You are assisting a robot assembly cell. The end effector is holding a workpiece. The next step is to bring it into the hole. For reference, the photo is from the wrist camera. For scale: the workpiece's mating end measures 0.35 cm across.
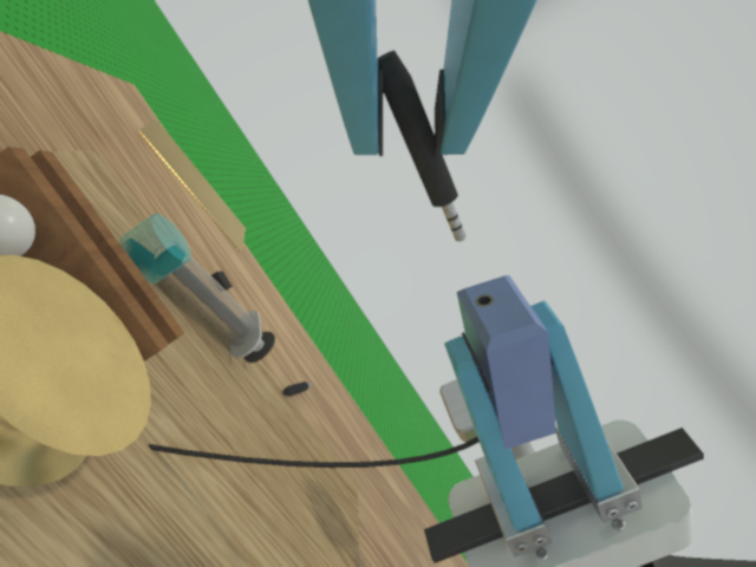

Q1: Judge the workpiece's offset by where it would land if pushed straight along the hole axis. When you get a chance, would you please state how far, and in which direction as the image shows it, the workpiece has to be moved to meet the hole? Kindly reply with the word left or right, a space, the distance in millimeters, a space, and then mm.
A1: right 3.6 mm

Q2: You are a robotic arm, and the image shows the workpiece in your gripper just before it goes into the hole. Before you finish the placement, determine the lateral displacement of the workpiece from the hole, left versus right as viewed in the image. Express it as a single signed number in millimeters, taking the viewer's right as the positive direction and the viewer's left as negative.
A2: -3.6 mm

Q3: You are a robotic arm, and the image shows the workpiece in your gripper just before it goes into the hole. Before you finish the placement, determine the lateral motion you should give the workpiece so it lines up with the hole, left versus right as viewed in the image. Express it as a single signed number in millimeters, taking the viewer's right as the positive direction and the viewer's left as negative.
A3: +3.6 mm

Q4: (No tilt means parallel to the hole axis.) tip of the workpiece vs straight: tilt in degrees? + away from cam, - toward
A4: -3°

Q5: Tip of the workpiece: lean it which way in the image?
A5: Left

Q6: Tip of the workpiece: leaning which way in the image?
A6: Right
